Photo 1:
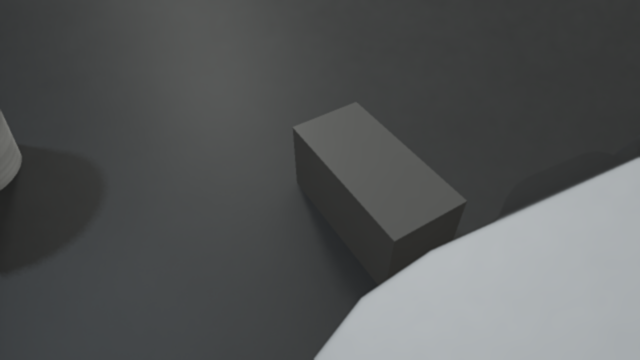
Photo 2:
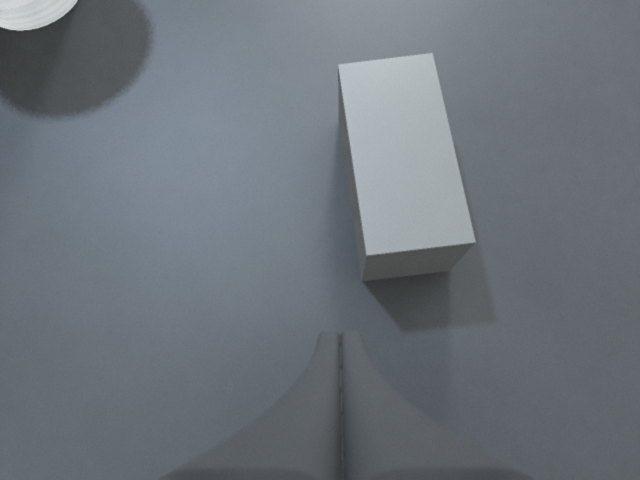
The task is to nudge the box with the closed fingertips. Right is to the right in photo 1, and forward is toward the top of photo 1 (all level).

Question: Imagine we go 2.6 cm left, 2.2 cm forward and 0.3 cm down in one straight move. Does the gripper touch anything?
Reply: No
